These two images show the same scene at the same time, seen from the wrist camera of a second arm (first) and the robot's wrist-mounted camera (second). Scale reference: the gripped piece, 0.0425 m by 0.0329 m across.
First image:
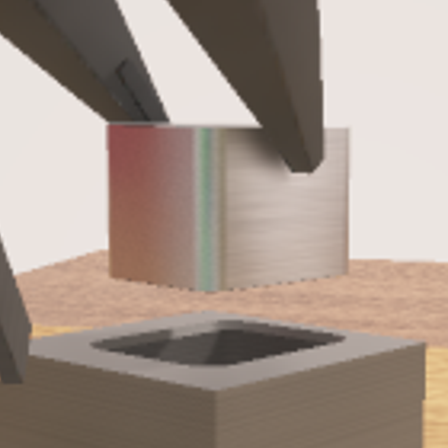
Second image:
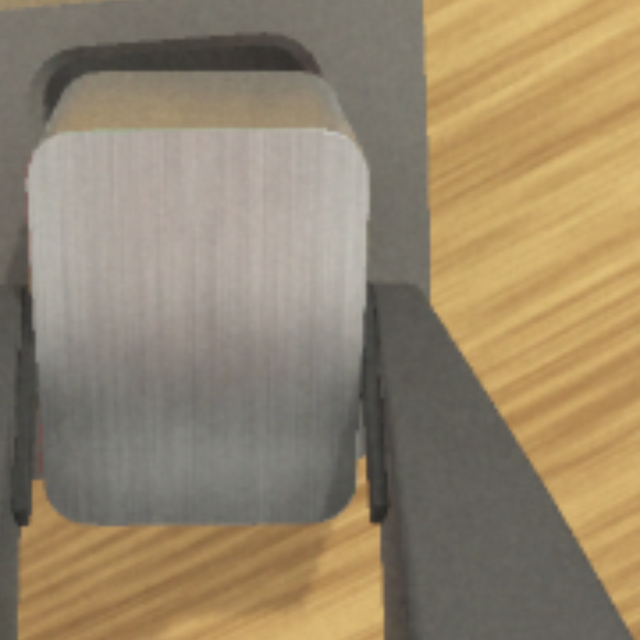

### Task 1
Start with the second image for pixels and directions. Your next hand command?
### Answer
Turn the gripped piece 4 deg counterclockwise, as seen from its tail end. Move the gripped piece 1.8 mm left and 1.0 mm to the far side. Then guide it straight in.
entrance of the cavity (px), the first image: (220, 341)
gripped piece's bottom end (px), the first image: (230, 275)
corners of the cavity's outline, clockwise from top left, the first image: (86, 344), (230, 320), (348, 337), (209, 367)
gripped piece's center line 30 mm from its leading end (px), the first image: (230, 128)
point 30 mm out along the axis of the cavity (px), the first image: (221, 197)
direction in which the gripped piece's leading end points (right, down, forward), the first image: [-0.01, 0.98, 0.19]
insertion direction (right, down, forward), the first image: [-0.02, 0.98, 0.18]
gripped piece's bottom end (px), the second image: (199, 244)
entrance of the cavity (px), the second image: (184, 219)
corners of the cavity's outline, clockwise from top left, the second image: (37, 65), (306, 44), (322, 364), (73, 382)
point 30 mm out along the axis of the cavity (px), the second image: (182, 297)
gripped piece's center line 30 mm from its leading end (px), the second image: (198, 337)
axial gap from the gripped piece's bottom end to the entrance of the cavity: 14.0 mm
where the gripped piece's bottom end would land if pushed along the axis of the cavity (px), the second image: (199, 212)
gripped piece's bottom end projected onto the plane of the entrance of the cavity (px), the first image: (230, 341)
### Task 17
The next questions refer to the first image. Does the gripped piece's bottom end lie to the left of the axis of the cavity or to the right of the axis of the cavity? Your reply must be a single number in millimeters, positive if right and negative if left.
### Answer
2.0
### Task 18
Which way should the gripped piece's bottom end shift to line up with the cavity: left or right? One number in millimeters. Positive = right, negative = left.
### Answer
-2.0
